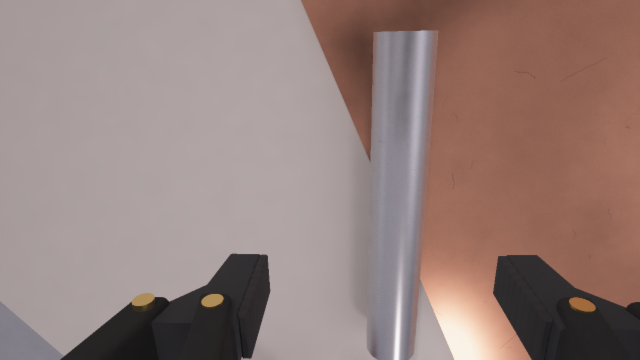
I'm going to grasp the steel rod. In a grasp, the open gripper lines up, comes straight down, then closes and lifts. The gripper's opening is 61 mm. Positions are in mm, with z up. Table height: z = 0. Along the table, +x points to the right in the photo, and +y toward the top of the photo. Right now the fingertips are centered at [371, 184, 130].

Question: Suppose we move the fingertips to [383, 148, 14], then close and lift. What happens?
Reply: It's held firmly, and lifts cleanly.
